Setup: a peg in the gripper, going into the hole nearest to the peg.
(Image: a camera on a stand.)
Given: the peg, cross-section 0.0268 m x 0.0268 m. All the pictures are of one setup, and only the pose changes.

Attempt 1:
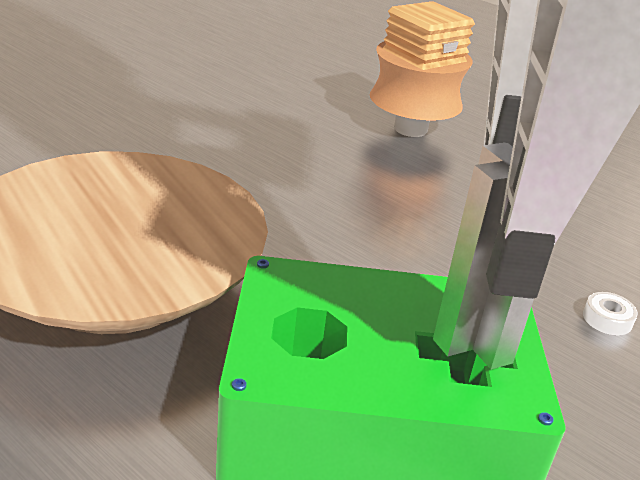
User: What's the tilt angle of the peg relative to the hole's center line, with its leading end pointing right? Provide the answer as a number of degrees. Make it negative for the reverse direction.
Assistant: 0.0
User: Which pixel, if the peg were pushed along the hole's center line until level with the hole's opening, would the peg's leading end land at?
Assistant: (472, 350)
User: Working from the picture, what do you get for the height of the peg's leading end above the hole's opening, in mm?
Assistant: 5 mm

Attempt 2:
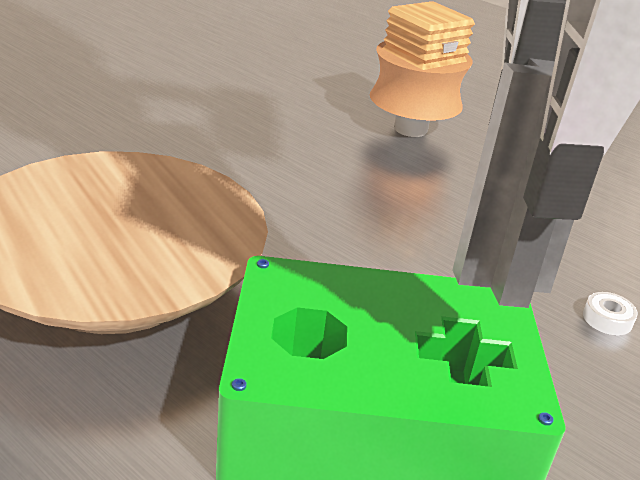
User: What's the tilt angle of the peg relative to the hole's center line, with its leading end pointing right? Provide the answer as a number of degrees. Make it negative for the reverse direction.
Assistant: 0.0
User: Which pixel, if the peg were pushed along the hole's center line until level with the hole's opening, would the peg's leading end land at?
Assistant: (477, 363)
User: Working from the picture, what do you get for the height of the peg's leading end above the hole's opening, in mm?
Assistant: 32 mm

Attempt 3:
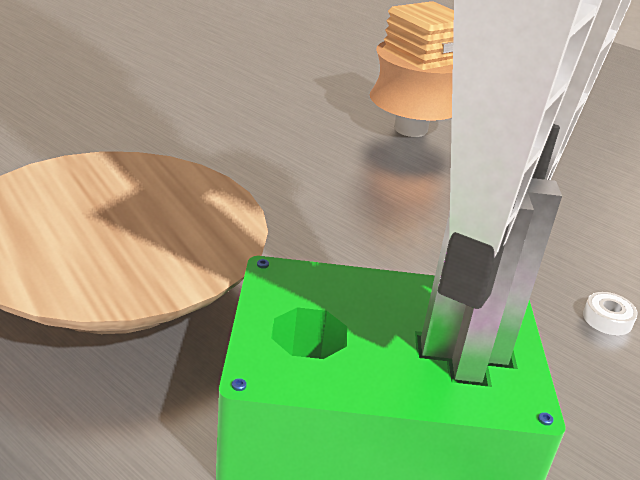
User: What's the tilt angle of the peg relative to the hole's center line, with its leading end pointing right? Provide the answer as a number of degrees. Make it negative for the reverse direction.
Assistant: 0.1
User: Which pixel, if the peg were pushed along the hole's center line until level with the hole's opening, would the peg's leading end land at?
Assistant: (463, 351)
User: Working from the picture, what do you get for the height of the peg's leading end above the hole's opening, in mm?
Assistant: 0 mm

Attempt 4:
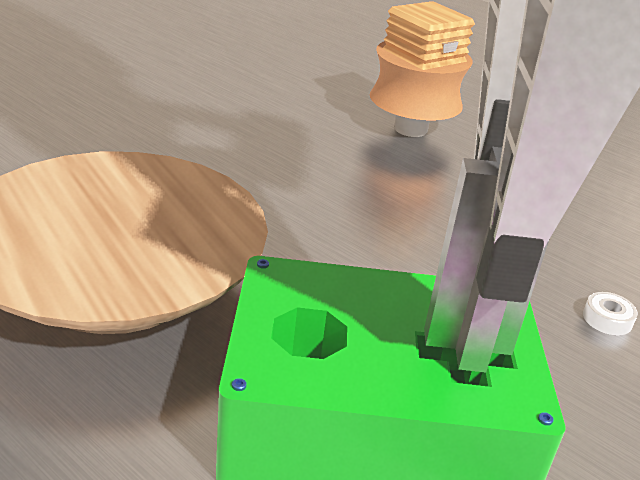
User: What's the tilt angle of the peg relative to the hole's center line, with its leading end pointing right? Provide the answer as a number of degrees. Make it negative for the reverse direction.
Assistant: 0.0
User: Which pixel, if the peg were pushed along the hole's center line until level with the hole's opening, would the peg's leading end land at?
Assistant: (465, 349)
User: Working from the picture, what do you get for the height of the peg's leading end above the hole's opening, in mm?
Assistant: 3 mm

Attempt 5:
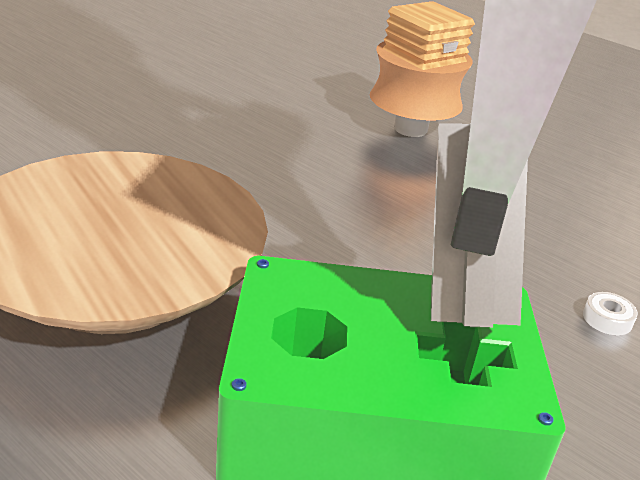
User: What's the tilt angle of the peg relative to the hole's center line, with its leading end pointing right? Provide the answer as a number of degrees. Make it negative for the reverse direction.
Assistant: 12.6
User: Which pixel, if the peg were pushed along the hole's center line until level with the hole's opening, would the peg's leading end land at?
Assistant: (467, 344)
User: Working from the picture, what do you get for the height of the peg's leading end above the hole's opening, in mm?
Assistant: 9 mm

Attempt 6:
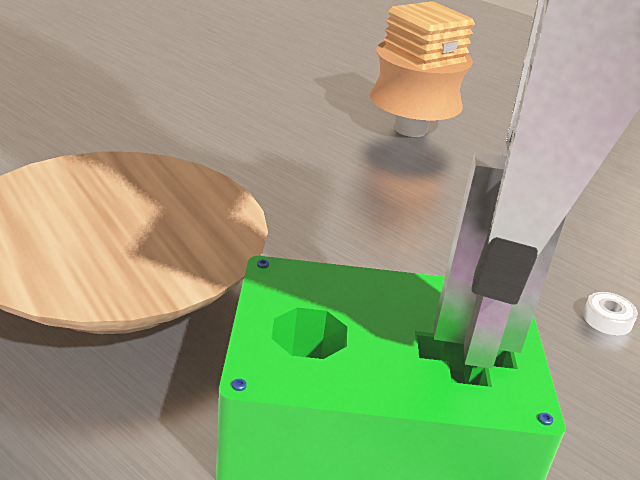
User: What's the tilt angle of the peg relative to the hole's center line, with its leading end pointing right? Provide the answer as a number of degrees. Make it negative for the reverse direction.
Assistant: 0.0
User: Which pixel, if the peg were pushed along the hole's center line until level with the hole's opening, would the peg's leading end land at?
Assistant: (473, 349)
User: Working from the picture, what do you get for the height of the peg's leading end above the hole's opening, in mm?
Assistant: 5 mm

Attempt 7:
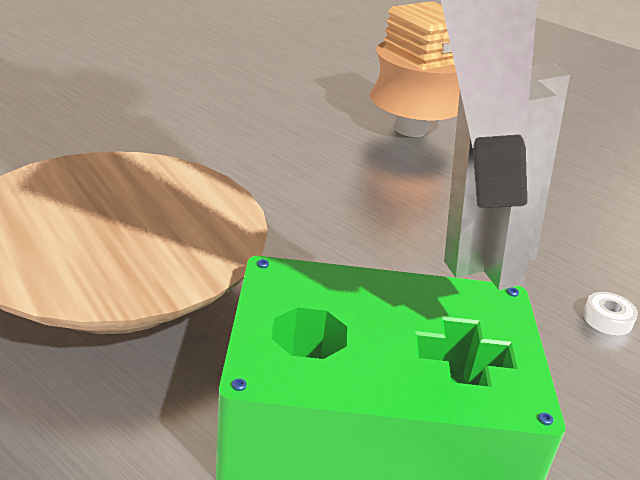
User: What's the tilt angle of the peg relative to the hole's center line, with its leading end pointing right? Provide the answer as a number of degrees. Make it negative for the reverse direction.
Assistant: 5.8
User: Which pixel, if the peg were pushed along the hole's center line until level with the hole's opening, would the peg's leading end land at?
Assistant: (471, 329)
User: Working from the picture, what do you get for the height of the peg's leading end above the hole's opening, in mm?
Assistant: 28 mm

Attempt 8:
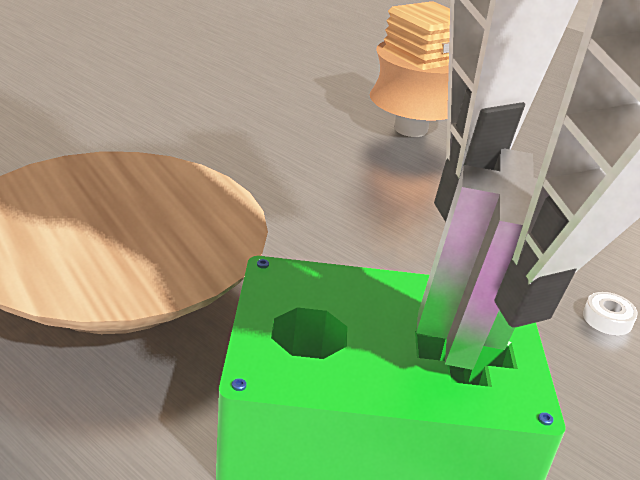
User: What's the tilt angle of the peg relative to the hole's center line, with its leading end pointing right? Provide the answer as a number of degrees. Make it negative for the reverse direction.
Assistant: -4.0
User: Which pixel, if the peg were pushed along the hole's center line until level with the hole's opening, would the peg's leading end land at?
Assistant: (454, 355)
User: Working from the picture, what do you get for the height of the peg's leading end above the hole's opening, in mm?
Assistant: 10 mm
